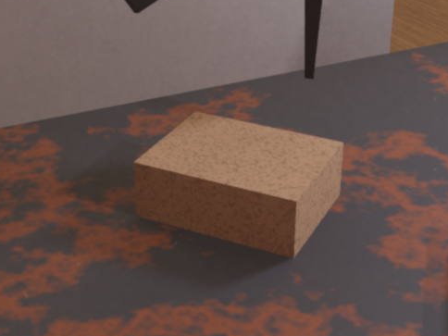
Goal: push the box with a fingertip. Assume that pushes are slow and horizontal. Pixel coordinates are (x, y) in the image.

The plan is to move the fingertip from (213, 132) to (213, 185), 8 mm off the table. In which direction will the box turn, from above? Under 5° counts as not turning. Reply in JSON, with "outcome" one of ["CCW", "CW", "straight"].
{"outcome": "CCW"}
